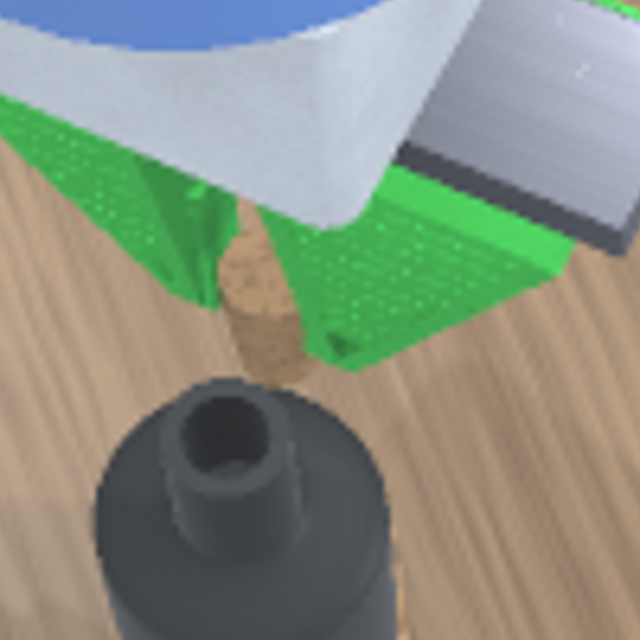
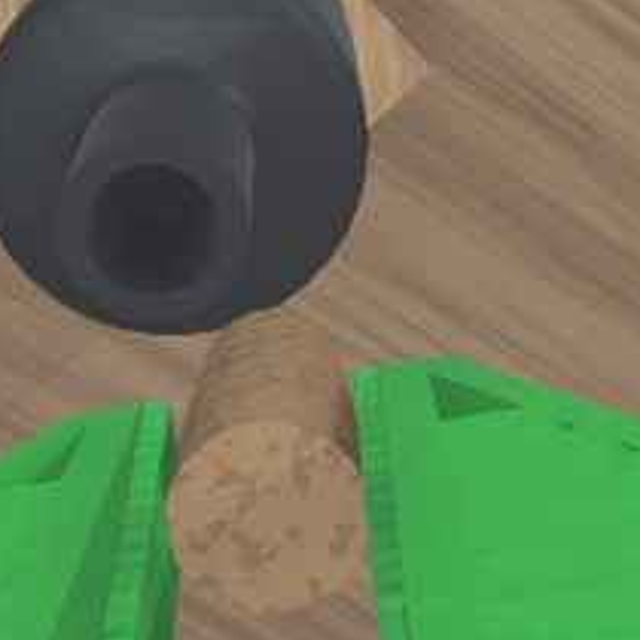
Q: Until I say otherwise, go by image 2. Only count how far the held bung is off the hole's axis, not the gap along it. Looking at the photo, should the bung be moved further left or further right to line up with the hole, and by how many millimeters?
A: Further left, 11 mm
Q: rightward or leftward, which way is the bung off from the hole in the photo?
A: rightward
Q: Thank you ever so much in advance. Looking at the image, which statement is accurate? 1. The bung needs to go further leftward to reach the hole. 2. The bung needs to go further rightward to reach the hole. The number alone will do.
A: 1
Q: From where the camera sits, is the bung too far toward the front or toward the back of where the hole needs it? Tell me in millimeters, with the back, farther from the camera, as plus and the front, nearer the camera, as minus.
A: -2 mm
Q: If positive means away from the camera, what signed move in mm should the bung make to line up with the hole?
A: +2 mm
